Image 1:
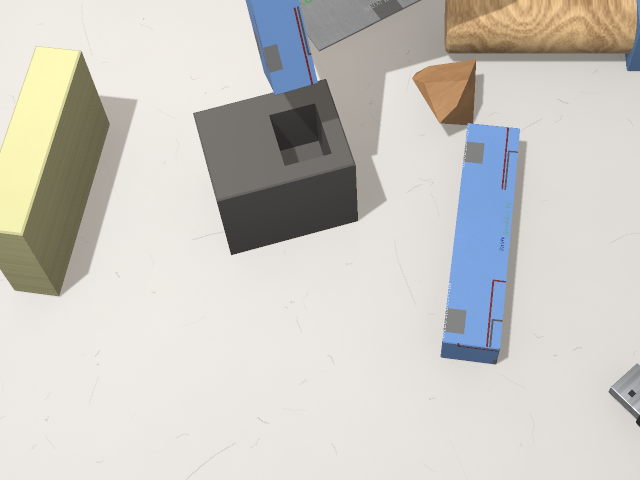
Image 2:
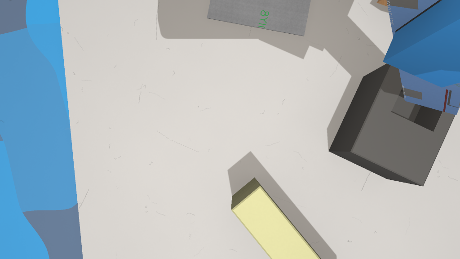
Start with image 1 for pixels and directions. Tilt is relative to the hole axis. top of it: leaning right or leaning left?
left

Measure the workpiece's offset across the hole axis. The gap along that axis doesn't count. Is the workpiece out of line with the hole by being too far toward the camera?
No

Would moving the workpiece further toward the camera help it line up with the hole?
Yes

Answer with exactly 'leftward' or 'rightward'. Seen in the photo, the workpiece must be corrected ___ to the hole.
rightward

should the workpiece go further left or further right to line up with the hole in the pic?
further right

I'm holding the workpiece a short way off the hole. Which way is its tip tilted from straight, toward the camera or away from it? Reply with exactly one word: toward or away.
toward

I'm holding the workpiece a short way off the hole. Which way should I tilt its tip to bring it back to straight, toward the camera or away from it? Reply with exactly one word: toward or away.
away

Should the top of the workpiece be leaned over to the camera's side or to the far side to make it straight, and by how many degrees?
To the camera's side, 29.1 degrees.
